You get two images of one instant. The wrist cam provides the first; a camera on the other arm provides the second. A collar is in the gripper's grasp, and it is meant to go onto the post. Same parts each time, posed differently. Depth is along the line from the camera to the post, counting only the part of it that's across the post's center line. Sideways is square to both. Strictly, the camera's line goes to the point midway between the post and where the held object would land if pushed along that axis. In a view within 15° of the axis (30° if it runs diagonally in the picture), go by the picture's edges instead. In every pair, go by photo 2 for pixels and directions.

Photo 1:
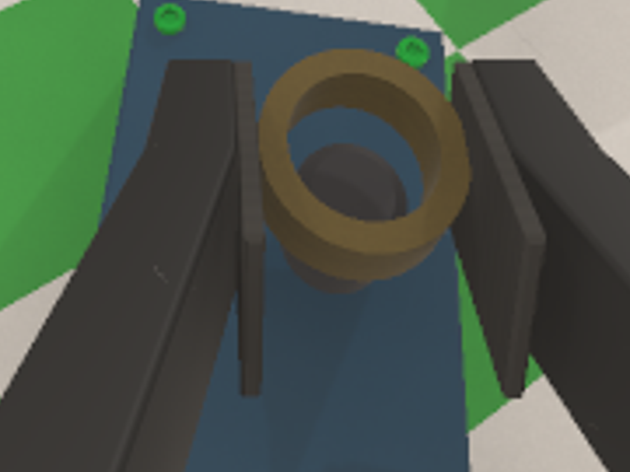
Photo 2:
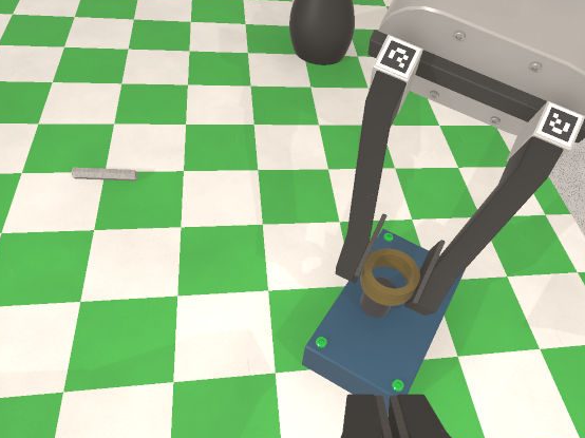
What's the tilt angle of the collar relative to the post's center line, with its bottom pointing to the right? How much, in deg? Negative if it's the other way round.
0

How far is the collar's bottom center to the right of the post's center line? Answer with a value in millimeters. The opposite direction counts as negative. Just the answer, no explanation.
1

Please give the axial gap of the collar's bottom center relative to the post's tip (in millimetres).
5

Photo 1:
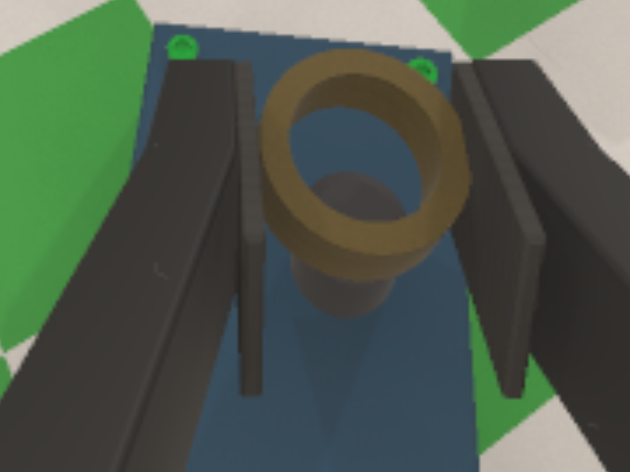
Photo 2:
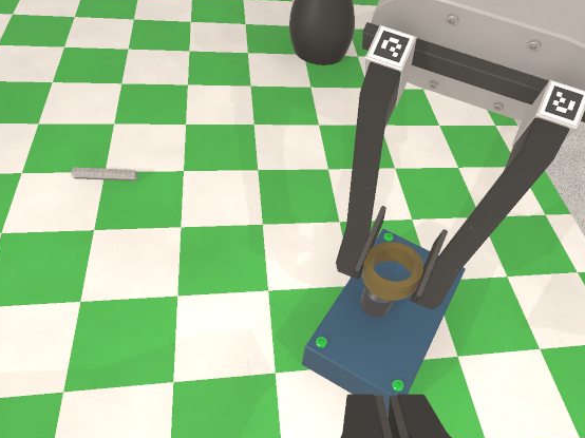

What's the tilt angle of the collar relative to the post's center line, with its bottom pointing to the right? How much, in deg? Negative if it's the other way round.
6

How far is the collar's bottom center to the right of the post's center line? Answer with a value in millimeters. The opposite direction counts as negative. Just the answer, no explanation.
2

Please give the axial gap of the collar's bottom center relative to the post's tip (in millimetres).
11

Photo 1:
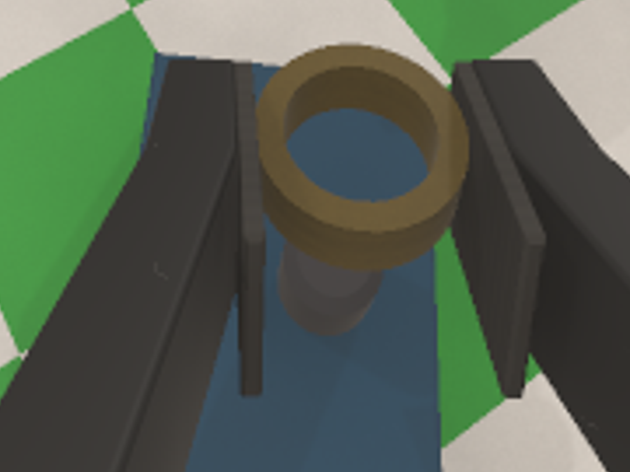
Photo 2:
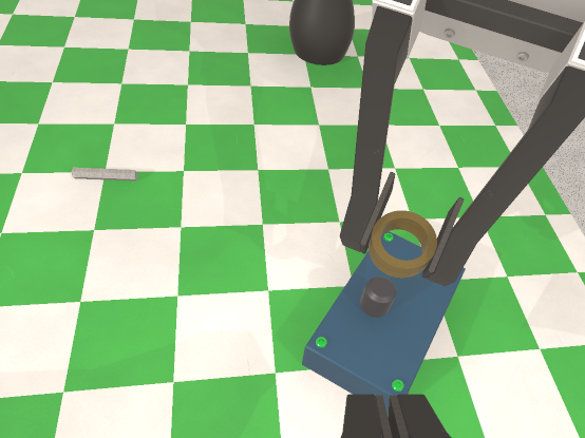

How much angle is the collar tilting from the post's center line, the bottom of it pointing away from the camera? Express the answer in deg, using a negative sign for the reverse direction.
12

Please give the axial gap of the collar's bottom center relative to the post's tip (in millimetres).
31

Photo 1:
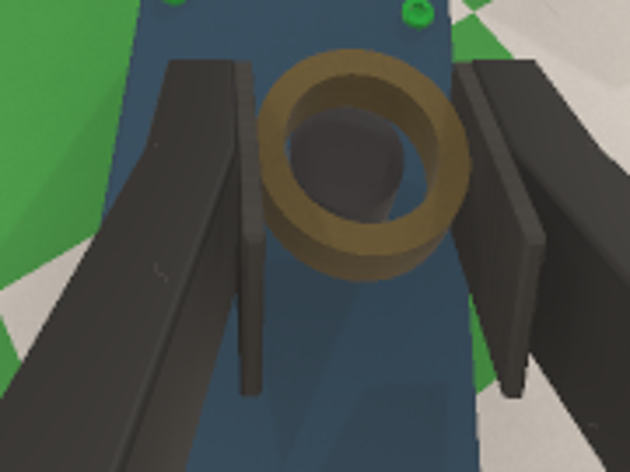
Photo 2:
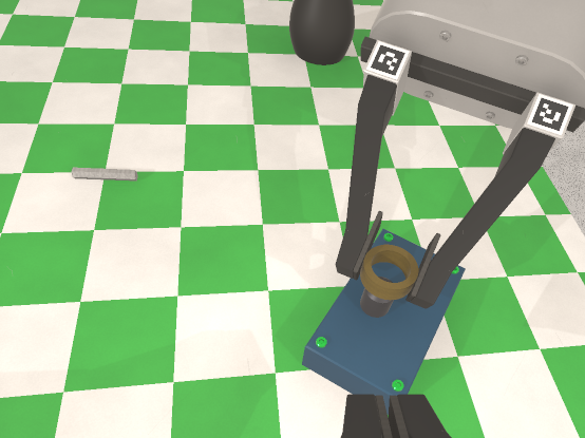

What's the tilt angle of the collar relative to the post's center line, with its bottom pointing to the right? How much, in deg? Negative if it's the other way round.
1

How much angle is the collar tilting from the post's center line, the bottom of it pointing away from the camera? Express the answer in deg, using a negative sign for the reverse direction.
0

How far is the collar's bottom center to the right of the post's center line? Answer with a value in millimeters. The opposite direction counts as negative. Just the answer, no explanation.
0

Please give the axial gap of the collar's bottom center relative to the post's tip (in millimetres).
2

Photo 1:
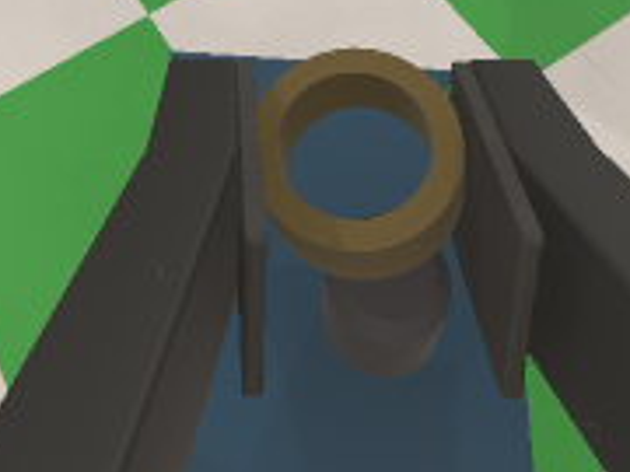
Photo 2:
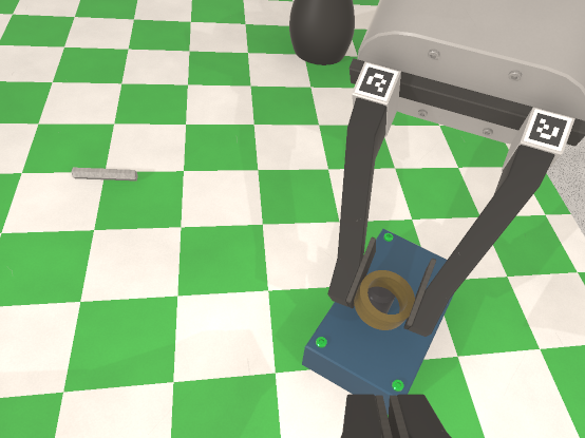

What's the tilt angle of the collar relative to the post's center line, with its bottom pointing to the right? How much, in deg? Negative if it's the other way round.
-8

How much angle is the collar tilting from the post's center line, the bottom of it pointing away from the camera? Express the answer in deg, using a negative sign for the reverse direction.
1

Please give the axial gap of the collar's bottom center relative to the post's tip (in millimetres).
2
